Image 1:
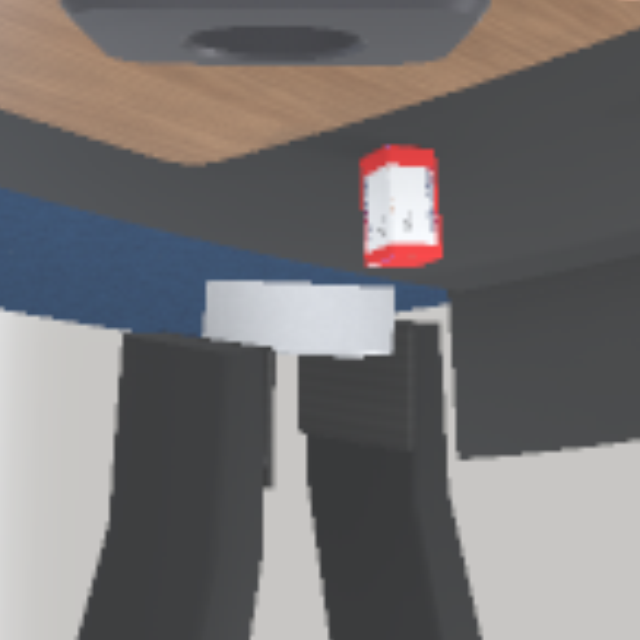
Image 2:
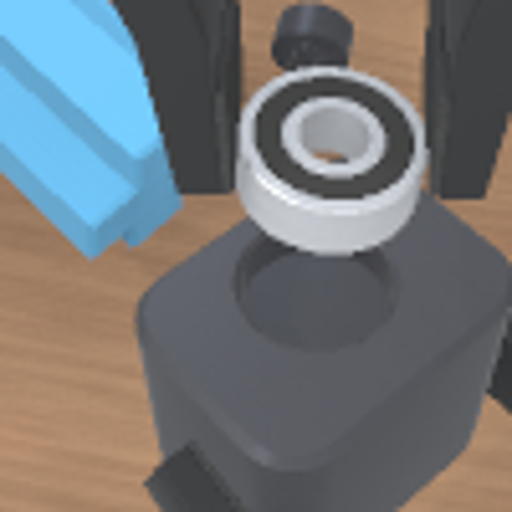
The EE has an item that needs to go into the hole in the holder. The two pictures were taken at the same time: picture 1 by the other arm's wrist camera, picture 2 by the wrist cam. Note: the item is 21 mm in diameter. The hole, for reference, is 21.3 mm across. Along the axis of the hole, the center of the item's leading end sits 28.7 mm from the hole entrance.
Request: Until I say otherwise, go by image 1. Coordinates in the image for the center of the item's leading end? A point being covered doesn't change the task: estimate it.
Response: (301, 285)
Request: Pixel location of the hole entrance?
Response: (274, 45)
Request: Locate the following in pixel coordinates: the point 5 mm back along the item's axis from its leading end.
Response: (298, 329)
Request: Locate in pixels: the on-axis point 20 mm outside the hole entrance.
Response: (272, 210)
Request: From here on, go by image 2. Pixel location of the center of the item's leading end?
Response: (326, 177)
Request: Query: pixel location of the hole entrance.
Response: (317, 281)
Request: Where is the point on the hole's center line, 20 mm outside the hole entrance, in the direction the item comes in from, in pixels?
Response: (321, 189)
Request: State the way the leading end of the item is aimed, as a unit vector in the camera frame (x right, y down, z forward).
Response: [-0.10, 0.63, 0.77]
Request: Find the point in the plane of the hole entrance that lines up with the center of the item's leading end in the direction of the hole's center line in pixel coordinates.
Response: (320, 314)
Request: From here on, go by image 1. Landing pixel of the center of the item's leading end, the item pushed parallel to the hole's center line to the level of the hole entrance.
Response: (302, 38)
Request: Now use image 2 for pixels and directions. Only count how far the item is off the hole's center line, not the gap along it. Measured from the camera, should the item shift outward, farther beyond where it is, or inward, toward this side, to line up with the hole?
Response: Outward
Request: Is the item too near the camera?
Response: Yes
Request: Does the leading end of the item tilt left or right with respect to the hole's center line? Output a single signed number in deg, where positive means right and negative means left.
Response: -5
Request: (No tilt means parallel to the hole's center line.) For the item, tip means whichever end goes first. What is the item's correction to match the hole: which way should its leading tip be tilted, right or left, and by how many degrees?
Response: Right, 5 degrees
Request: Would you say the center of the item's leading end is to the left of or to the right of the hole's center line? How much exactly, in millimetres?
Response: Right, 1 mm
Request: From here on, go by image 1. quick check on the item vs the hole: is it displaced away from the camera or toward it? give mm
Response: toward the camera, 4 mm
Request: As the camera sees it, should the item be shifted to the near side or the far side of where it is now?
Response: the far side
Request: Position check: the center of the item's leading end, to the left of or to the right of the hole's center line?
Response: Right
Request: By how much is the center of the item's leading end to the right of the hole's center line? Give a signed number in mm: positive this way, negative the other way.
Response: 3
